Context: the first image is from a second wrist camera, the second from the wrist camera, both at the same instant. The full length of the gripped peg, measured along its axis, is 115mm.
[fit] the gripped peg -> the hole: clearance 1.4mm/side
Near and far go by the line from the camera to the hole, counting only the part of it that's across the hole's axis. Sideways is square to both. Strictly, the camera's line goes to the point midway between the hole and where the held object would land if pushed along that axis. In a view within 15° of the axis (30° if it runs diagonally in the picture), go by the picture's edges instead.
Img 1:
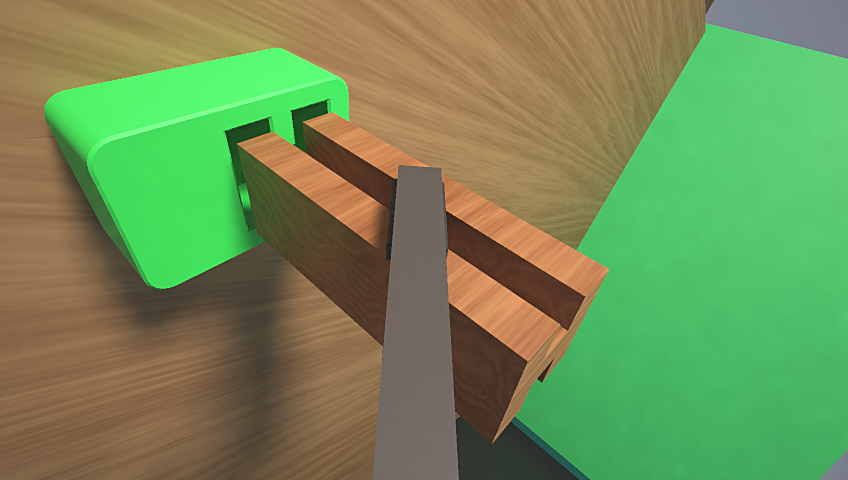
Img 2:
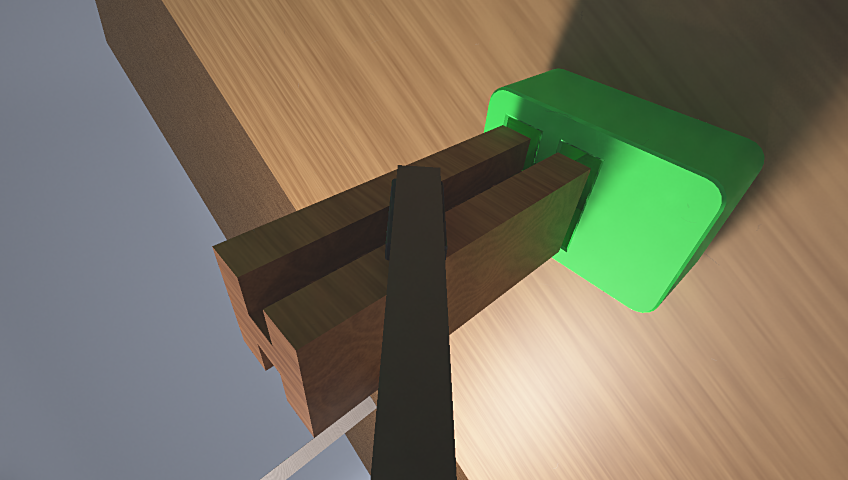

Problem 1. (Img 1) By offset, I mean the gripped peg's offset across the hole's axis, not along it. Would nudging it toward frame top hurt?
No
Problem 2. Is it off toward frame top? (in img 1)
No
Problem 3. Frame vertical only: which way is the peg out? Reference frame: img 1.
Toward the bottom
